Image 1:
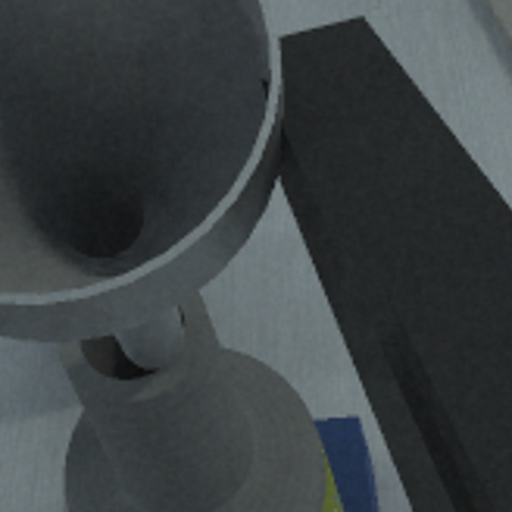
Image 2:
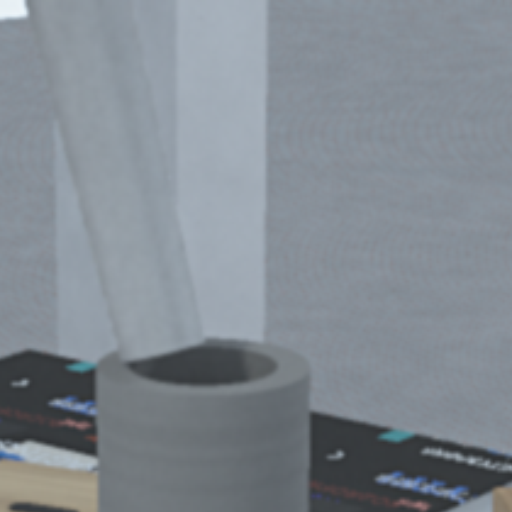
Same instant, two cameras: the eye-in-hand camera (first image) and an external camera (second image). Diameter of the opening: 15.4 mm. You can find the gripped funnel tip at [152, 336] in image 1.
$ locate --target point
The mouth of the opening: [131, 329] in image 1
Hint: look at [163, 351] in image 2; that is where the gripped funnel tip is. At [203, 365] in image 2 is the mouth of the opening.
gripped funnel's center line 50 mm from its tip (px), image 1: [92, 194]
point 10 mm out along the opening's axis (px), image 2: [203, 270]
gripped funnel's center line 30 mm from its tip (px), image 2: [93, 62]
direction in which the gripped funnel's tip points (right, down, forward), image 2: [0.24, 0.96, 0.14]
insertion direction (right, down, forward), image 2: [0.01, 0.94, 0.34]
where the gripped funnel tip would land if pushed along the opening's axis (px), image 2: [163, 364]
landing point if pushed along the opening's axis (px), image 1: [155, 342]

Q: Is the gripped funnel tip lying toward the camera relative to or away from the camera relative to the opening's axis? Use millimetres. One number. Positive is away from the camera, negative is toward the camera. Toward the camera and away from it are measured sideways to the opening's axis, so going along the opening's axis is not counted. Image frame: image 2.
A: 0.4

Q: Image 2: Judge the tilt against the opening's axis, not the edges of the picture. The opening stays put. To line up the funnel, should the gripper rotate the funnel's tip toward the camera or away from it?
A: Rotate the tip 12° away from the camera.

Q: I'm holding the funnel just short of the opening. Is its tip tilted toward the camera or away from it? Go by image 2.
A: Toward the camera.

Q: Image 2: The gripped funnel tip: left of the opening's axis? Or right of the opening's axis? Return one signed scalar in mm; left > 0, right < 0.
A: 4.2

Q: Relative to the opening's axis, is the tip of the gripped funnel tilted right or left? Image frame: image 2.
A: right
